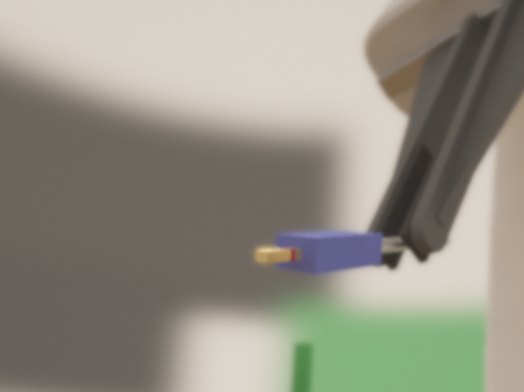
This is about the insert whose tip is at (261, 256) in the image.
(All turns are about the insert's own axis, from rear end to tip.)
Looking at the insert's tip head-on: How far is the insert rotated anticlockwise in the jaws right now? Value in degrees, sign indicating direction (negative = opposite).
-18
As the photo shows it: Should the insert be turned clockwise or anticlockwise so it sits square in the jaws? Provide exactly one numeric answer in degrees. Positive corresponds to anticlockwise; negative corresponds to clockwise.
18
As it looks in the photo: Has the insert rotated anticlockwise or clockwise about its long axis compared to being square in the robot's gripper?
clockwise
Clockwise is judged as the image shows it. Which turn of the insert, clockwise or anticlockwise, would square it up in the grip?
anticlockwise
